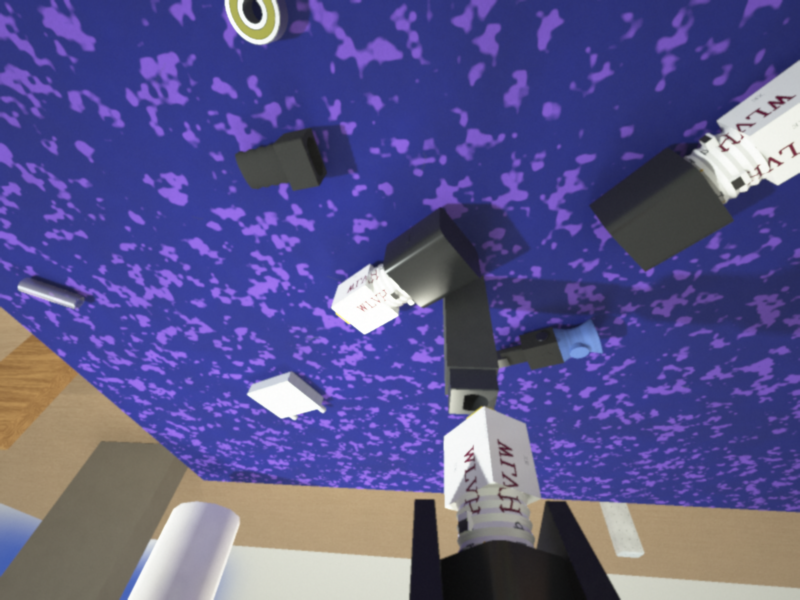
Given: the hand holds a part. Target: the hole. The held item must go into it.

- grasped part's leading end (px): (481, 415)
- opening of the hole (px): (472, 402)
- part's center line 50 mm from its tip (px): (498, 574)
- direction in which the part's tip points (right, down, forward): [0.09, -0.63, 0.77]
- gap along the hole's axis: 7.4 mm
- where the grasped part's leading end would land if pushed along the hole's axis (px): (479, 398)
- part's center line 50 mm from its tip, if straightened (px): (498, 576)
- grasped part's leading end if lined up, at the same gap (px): (473, 419)
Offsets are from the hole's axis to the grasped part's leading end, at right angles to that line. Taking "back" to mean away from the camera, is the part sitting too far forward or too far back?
too far forward
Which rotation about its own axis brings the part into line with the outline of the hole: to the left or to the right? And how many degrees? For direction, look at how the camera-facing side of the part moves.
left, 31°
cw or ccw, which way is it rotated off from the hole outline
cw
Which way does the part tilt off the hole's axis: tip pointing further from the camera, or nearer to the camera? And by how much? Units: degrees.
further, 3°
